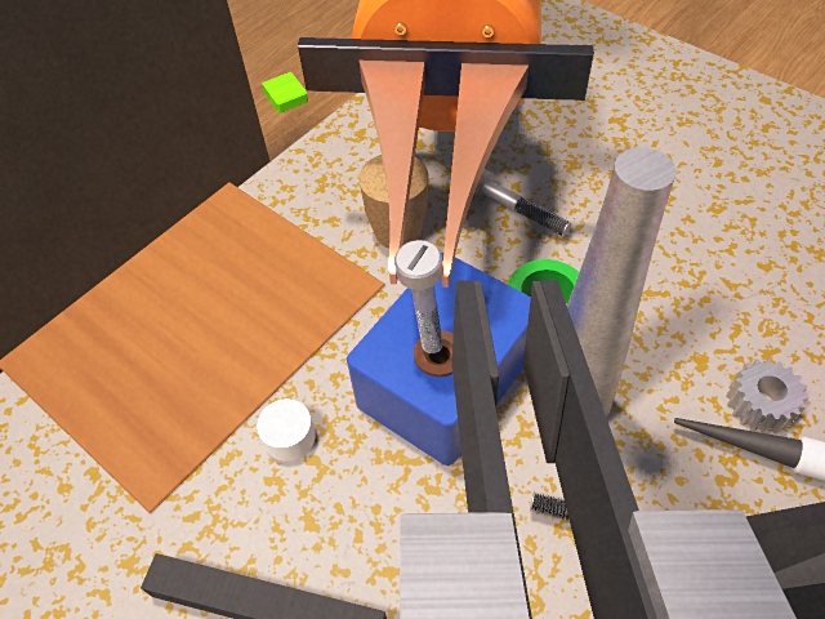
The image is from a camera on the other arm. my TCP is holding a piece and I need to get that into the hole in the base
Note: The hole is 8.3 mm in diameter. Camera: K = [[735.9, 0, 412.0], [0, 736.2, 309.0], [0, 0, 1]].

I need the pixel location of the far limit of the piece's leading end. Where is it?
(432, 336)

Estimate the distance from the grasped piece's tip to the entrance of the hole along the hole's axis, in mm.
2.5 mm

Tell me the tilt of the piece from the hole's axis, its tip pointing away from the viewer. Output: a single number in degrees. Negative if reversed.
+1

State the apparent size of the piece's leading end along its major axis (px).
20 px

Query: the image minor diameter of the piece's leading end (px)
17 px

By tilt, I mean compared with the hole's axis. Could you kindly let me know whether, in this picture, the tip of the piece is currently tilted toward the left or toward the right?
The tip is tilted toward the right.

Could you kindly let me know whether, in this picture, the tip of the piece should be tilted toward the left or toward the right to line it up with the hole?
The tip should be tilted toward the left.

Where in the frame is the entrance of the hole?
(439, 351)

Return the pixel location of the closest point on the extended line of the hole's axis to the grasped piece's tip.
(439, 348)

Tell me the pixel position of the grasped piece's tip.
(432, 344)

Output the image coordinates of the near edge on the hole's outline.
(439, 361)

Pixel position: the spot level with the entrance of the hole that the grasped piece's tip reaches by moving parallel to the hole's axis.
(432, 348)

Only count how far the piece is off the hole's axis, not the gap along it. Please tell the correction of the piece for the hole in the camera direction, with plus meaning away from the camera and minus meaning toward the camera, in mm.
-1.5 mm

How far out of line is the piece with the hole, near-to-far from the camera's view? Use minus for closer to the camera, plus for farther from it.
+1.5 mm

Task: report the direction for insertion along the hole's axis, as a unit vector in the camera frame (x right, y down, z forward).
[0.04, 0.57, 0.82]

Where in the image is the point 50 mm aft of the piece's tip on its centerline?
(418, 264)
